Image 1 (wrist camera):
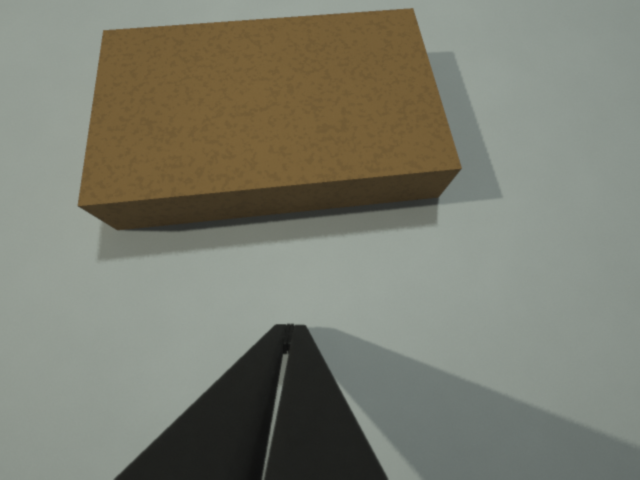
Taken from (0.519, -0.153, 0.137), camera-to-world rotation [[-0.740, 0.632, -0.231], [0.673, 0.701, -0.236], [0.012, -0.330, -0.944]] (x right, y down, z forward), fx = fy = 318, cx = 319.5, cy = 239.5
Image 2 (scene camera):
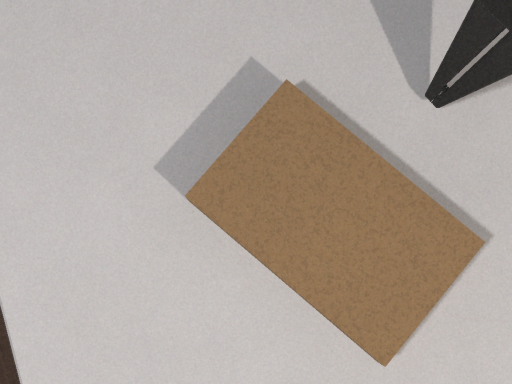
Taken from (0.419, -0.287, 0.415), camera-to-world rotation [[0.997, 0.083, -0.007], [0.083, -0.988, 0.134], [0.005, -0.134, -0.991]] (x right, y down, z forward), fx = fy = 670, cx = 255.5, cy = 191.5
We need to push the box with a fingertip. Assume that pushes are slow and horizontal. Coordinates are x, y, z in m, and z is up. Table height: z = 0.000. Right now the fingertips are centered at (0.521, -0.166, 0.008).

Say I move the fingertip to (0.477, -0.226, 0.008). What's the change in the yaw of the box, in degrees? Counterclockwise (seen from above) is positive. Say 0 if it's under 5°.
0
